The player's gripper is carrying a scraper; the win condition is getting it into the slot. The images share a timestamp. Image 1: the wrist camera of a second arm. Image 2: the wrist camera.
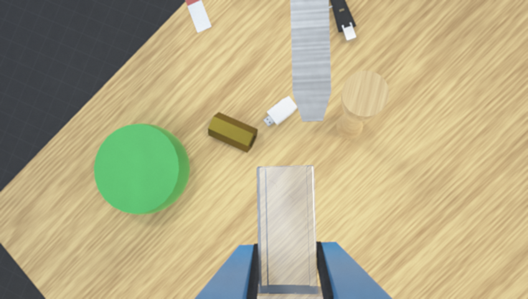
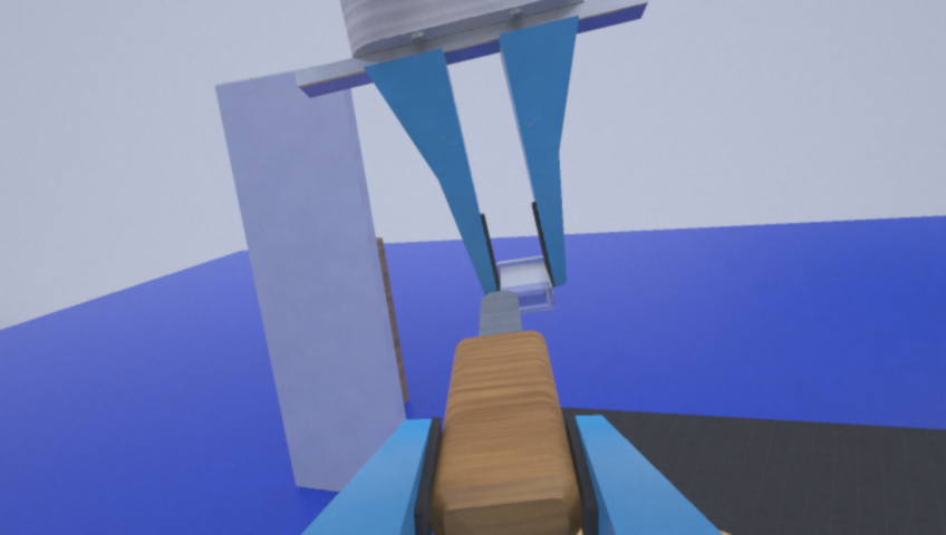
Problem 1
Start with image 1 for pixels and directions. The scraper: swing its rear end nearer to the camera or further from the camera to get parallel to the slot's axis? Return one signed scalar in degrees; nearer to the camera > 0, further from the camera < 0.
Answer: -1

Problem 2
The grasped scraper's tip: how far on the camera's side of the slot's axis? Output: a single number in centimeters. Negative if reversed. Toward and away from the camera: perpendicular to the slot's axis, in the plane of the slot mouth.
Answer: 0.76

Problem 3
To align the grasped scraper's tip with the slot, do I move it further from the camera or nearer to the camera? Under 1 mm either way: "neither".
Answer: further

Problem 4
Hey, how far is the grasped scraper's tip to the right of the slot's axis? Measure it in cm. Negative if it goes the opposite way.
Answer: 0.79

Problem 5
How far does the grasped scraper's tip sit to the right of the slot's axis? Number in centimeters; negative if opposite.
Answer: 0.79

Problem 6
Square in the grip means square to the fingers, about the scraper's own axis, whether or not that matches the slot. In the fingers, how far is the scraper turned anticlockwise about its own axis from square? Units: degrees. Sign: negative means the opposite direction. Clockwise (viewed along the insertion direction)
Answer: 6

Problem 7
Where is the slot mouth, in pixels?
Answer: x=285, y=166

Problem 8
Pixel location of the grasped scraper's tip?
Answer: x=312, y=121

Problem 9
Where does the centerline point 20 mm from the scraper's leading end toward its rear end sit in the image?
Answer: x=310, y=49

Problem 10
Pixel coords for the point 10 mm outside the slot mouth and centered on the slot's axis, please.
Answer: x=285, y=132

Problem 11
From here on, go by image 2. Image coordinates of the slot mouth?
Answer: x=528, y=301

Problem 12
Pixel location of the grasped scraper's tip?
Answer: x=499, y=292

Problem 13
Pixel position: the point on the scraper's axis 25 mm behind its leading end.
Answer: x=500, y=315

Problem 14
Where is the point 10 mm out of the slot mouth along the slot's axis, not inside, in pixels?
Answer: x=529, y=310

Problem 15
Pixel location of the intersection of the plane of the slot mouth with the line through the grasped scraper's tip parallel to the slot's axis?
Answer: x=499, y=283

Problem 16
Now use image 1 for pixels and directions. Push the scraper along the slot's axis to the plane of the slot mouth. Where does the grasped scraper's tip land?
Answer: x=313, y=164

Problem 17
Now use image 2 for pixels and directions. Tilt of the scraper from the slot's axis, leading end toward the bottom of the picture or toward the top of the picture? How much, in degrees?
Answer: 1 deg down

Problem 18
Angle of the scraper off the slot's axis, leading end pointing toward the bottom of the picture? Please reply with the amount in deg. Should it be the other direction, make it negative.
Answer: 1
